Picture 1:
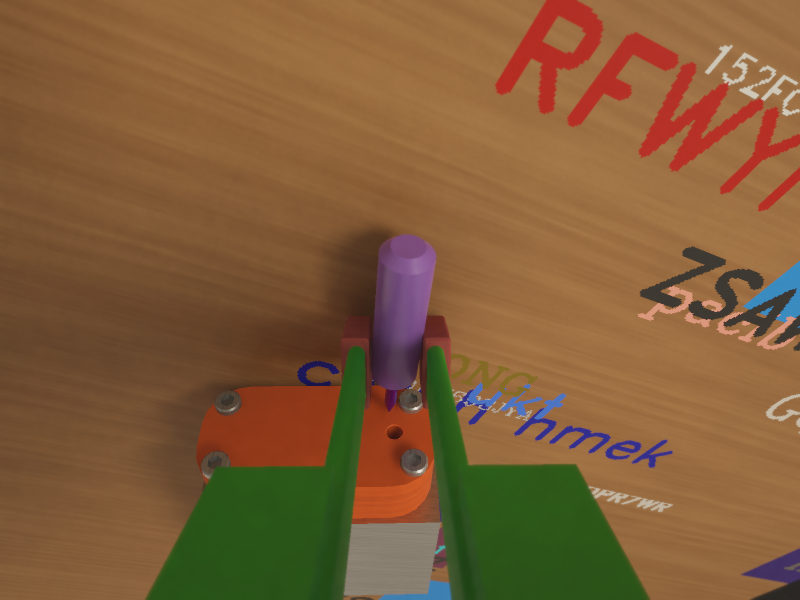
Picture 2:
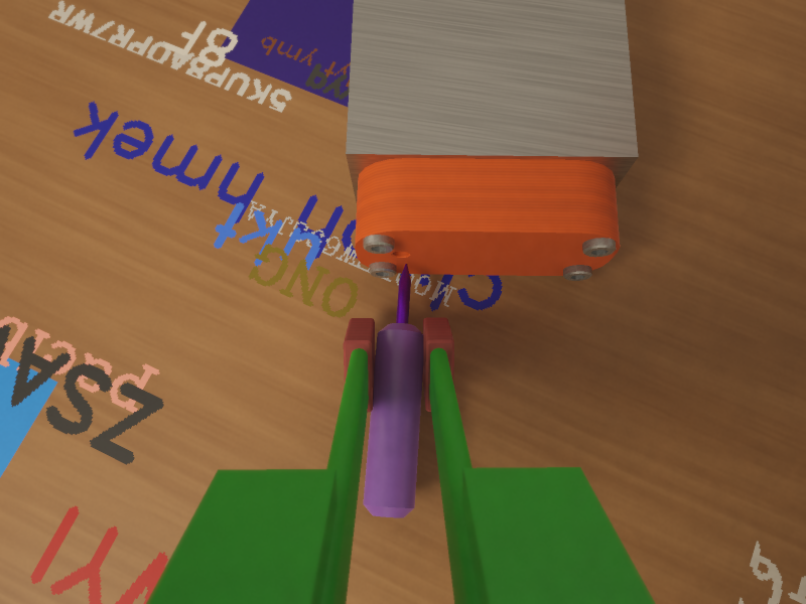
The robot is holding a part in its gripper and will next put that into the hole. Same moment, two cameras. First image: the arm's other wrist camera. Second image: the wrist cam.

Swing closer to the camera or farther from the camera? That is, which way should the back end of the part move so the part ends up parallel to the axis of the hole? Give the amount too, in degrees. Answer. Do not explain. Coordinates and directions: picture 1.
farther, 1°
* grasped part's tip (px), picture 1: (388, 411)
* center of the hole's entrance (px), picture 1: (394, 431)
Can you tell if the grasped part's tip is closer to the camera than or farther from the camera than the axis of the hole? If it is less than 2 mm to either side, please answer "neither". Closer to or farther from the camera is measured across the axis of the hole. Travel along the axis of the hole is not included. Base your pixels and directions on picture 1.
farther
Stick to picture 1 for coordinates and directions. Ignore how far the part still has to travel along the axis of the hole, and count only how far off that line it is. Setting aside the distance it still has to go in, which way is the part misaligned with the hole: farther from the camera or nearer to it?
Farther
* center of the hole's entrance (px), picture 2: (400, 254)
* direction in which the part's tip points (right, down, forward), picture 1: [-0.08, 0.68, 0.73]
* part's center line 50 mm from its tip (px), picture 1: (406, 265)
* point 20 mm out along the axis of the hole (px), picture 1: (396, 382)
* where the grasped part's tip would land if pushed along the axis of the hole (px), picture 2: (406, 263)
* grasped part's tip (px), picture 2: (406, 263)
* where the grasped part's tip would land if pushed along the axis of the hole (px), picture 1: (388, 411)
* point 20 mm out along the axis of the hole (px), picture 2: (398, 344)
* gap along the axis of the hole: 0.2 mm
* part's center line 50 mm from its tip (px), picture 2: (389, 491)
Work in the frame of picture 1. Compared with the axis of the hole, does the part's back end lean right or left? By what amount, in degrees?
right, 3°
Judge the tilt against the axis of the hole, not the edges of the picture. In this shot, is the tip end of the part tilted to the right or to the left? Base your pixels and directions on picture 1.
It's tilted to the left.
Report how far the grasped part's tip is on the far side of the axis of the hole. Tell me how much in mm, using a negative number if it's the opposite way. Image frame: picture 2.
5.7
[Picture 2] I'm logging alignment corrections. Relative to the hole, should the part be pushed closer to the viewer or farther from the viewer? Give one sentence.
It should be pushed closer to the viewer.
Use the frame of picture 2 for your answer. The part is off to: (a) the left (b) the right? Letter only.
b
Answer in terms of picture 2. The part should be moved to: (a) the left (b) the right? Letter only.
a
